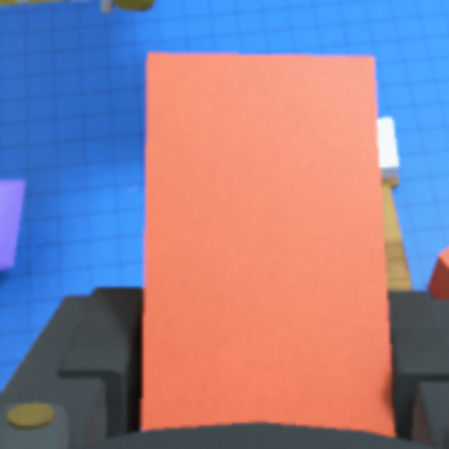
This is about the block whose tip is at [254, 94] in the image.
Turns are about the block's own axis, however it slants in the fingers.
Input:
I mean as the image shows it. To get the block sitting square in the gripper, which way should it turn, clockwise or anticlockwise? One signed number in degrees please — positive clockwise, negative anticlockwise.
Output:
-4

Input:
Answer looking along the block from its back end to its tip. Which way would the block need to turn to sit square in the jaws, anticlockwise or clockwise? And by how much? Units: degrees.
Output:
Anticlockwise, 4 degrees

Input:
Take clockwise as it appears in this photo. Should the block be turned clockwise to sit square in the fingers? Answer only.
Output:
No

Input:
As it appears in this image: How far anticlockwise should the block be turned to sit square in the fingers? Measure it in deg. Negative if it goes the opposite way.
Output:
4
